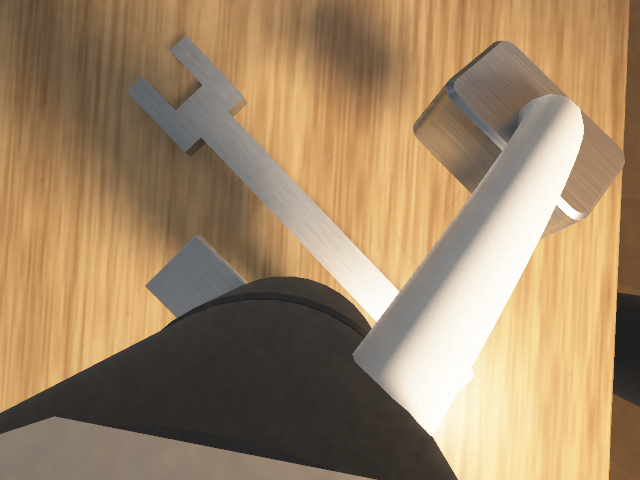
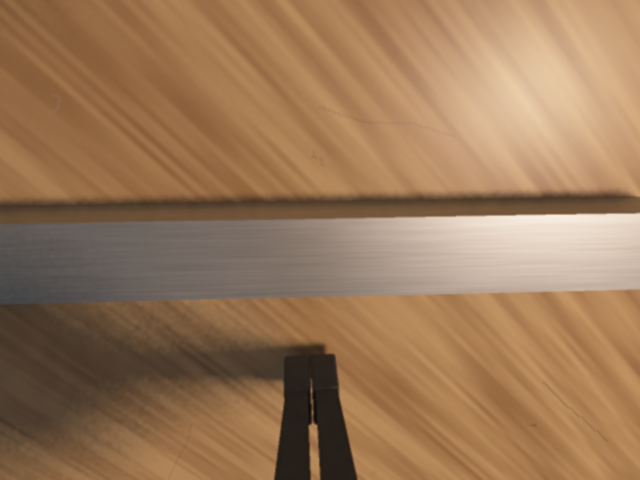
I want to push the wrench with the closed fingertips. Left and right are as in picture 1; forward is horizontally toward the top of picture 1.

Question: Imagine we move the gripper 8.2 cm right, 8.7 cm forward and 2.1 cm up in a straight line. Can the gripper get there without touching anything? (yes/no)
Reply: no
